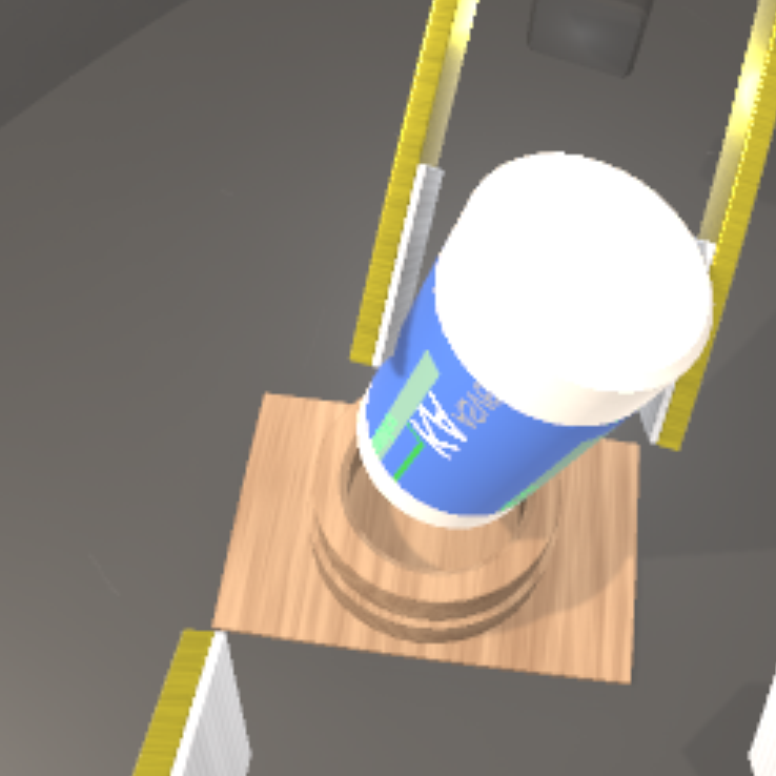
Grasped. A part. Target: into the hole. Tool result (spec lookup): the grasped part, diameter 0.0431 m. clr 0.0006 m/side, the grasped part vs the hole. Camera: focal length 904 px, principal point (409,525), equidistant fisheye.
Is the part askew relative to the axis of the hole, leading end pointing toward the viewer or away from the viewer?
away
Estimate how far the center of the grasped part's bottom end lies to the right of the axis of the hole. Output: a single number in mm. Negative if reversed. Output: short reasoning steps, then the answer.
Leading end at (447,439), hole at (438,482)
Gap along the axis ≈ 16.1 mm
Pushed straight in, it lands at (442,471)
Its miss has a component of 2.0 px to the right
Scale that way ≈ 4.1 px/mm
Offset = 2.0 / 4.1 = 0.5 mm
Final answer: 0.5
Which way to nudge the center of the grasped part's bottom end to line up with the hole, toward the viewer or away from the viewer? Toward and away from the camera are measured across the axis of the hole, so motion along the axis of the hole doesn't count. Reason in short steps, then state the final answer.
Leading end at (447,439), hole at (438,482)
Gap along the axis ≈ 16.1 mm
Pushed straight in, it lands at (442,471)
Its miss has a component of 11.3 px away from the viewer
Scale that way ≈ 3.66 px/mm
Offset = 11.3 / 3.66 = 3.1 mm
Final answer: toward
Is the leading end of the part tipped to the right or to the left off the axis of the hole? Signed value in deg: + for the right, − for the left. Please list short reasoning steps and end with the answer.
Leading end at (447,439)
50 mm back along its center line: (527,344)
If it were straight, that would be at (469,308)
The difference has a component of 62.8 px to the right
At about 5.54 px/mm, that's 62.8 / 5.54 = 11.3 mm
Its upper end leans asin(11.3 / 50) = 13° that way, so its leading end points to the left
Final answer: -13
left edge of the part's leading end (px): (365,418)
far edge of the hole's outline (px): (451,405)
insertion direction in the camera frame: [-0.04, 0.39, 0.92]
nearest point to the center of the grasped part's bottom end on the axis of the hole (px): (443,451)
